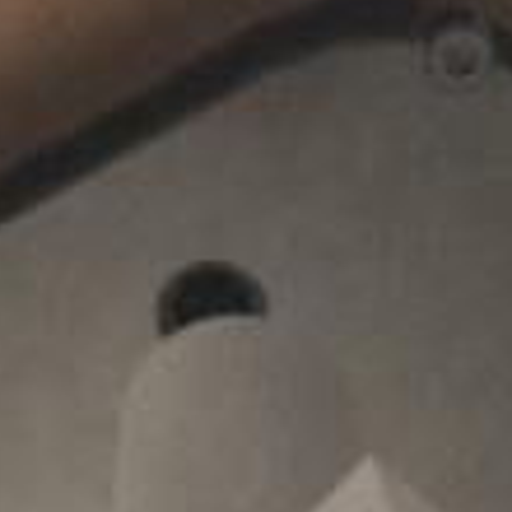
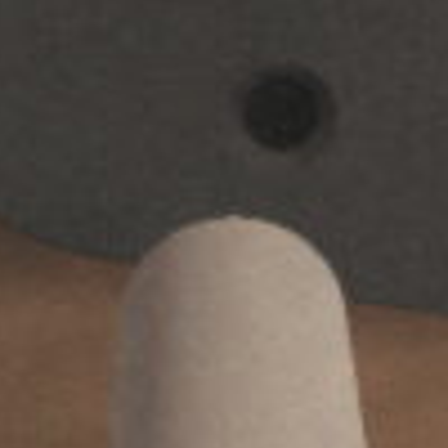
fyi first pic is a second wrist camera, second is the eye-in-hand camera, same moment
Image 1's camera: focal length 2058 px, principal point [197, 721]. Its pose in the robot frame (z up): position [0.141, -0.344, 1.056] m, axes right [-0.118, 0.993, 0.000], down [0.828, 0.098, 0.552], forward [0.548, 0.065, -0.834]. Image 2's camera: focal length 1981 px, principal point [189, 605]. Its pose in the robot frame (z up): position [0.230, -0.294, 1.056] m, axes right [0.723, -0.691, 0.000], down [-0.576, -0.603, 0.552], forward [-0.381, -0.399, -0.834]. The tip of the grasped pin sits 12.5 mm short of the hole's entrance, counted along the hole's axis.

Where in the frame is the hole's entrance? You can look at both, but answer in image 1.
[212, 314]
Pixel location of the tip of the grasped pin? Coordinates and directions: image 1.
[234, 318]
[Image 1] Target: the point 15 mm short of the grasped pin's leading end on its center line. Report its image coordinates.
[238, 413]
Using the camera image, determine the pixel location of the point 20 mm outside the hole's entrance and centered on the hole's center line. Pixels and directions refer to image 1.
[214, 431]
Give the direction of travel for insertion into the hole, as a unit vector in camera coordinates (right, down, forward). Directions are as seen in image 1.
[0.00, -0.55, 0.83]
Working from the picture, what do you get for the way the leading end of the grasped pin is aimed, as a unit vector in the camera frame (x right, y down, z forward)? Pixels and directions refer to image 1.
[0.00, -0.55, 0.83]
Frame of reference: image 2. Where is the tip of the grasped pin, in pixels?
[227, 220]
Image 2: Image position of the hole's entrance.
[281, 119]
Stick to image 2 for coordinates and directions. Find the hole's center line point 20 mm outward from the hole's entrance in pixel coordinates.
[292, 224]
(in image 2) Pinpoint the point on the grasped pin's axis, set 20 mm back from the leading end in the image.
[233, 346]
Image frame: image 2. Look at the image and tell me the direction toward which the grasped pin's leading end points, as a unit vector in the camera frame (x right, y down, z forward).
[0.00, -0.55, 0.83]
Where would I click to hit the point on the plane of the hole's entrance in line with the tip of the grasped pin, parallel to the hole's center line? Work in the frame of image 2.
[225, 155]
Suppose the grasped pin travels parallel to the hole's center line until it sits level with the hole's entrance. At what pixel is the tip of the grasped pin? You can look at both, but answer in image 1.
[231, 251]
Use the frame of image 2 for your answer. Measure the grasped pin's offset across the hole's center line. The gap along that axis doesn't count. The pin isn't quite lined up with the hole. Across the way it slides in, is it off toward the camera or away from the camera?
away
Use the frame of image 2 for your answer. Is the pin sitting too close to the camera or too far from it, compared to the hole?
Too far
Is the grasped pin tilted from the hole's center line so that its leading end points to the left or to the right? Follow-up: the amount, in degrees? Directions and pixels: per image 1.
0°
